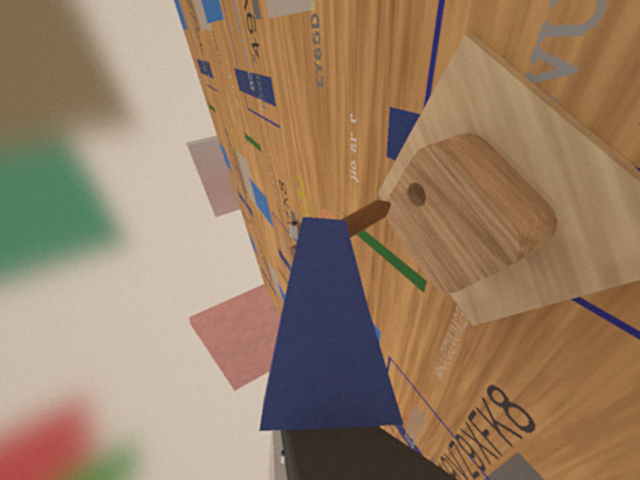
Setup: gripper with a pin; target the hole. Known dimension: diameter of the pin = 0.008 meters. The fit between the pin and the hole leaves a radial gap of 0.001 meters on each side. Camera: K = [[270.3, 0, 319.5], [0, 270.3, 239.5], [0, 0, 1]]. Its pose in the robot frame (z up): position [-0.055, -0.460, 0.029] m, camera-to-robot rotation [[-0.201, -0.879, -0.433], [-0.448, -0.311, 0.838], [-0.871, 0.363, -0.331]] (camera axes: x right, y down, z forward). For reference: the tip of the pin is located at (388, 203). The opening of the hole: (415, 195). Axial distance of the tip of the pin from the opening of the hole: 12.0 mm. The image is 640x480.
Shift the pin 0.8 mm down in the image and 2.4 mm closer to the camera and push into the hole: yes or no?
No. Swing the pin's tail end 6.4° up in the image and 2.2° farther from the camera, pivoting on its tip. Then make that move, and slide it straight in.
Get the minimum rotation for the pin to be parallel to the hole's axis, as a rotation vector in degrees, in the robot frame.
[-5, 5, 0]
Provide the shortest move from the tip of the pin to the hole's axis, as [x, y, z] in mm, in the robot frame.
[0.3, -2.5, 0.0]
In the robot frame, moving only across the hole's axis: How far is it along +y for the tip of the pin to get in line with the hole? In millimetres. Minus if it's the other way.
-2.5
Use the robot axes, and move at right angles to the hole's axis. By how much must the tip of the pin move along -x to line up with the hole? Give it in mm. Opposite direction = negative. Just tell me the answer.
-0.3
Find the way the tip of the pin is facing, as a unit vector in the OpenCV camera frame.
[0.81, -0.46, 0.36]
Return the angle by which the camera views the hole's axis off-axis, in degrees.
49.4°
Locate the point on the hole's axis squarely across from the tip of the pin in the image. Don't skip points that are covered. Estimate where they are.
(392, 204)
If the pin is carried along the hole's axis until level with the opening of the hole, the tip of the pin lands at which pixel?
(411, 194)
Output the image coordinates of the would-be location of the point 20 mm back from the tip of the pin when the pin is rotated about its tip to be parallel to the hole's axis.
(348, 220)
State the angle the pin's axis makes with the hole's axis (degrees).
6.8°
